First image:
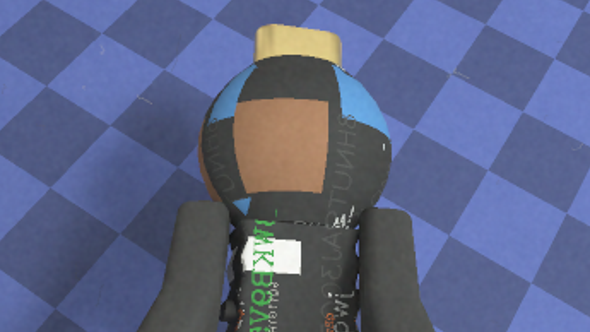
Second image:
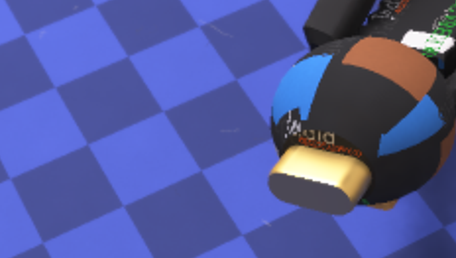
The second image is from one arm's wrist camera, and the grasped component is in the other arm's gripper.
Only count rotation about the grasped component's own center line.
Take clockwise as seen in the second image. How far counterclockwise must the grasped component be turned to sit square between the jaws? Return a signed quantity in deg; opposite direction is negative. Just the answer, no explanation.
-14

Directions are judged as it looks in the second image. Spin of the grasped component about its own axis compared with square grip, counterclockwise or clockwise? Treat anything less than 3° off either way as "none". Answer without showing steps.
counterclockwise

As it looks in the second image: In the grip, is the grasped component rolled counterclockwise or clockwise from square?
counterclockwise
